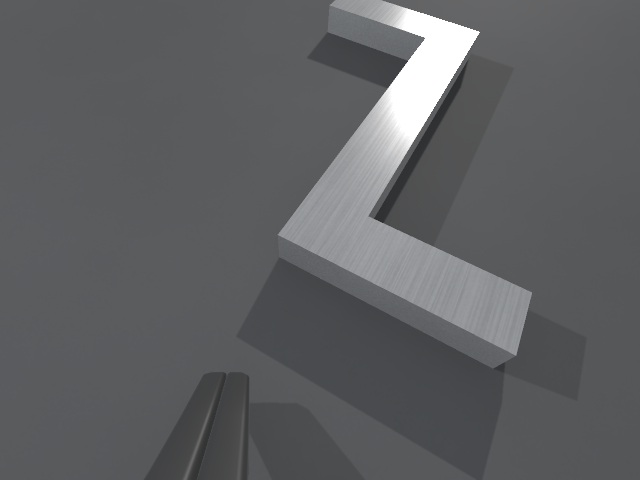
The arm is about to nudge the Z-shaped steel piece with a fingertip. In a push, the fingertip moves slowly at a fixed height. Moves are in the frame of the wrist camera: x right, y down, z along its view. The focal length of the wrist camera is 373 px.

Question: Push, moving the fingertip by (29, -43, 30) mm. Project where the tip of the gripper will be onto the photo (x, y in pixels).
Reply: (346, 199)

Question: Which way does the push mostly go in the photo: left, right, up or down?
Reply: up

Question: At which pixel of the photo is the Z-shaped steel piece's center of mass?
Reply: (398, 122)

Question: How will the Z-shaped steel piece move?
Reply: It slides along with almost no turn.
